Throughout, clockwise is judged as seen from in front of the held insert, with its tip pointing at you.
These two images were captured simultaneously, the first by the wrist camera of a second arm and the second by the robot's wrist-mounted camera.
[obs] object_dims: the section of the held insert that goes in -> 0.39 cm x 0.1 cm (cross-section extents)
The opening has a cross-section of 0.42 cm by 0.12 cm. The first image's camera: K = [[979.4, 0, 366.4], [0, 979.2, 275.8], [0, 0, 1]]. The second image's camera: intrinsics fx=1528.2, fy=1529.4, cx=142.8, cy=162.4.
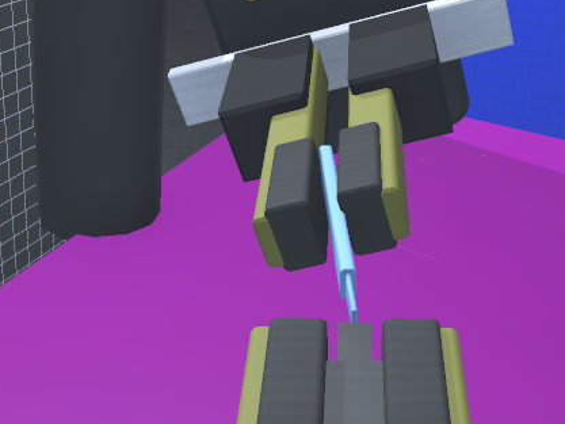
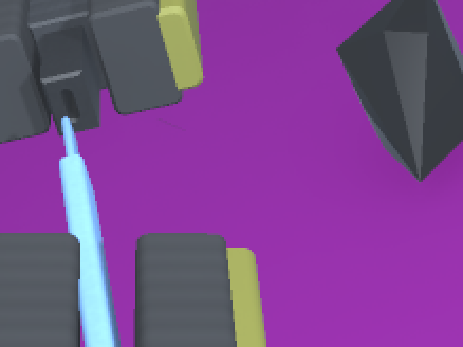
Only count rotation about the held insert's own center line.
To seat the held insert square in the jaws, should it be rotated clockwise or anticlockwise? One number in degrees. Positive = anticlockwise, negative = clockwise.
+16

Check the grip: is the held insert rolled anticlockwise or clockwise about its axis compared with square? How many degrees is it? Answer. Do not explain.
Clockwise, 16 degrees
